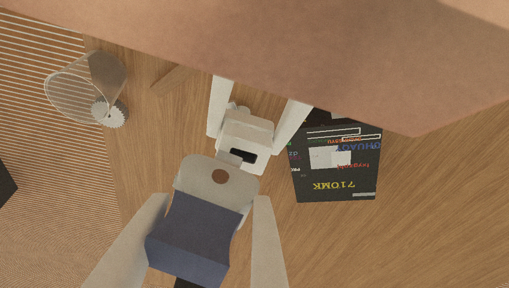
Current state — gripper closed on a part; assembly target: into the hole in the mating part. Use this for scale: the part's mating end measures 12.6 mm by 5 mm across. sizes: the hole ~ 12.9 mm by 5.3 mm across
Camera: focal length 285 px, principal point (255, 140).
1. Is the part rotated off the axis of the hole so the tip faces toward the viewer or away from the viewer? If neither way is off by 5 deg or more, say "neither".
neither

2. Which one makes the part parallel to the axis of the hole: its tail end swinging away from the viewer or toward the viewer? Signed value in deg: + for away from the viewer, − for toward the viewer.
-1

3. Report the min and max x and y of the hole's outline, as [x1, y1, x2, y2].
[228, 148, 257, 163]

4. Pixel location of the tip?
(229, 157)

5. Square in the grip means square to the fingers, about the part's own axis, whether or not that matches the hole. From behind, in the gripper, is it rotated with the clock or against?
with

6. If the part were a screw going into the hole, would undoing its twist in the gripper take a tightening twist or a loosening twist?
It would take a loosening twist of 18 degrees.

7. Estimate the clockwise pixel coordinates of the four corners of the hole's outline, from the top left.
(231, 148), (257, 155), (253, 163), (228, 156)

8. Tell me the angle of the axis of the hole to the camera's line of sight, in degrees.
34

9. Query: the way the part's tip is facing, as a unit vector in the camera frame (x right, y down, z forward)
[0.17, -0.51, 0.85]

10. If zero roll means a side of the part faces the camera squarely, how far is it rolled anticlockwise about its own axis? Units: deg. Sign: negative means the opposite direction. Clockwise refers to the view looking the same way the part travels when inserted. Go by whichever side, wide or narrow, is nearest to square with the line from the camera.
3

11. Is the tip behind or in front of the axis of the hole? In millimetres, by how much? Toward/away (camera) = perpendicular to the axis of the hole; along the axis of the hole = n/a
1 mm in front

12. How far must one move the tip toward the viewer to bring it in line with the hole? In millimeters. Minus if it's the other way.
-1

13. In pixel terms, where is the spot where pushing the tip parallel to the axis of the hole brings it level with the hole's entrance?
(230, 153)

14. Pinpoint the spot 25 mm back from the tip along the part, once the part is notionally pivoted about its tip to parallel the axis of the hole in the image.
(224, 192)

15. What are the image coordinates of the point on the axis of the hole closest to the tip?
(242, 160)

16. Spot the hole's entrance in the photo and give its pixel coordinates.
(242, 156)

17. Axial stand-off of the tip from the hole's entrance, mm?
4 mm

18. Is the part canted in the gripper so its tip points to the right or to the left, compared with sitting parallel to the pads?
Right

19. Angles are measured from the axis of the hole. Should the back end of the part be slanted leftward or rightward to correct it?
It should be slanted rightward.

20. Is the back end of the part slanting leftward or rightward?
It slants leftward.
